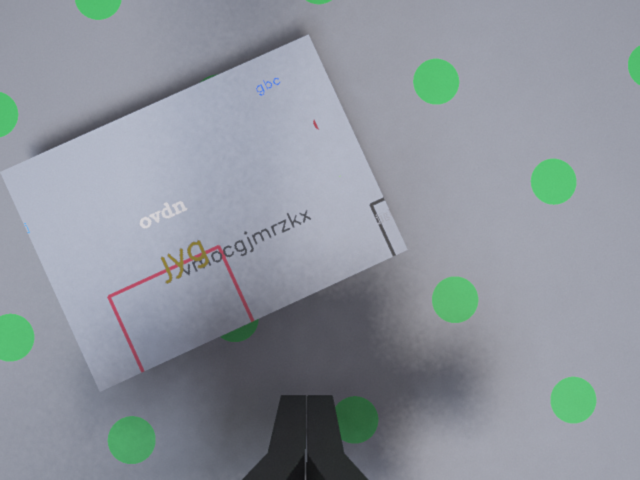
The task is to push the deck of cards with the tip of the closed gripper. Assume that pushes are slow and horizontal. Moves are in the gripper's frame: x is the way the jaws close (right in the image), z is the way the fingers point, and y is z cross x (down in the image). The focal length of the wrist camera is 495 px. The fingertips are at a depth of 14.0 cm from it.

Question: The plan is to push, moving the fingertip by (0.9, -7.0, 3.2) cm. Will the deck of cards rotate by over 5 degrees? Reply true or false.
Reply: true

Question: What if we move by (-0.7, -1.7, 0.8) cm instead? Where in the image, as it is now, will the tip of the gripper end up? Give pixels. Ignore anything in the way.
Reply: (282, 357)
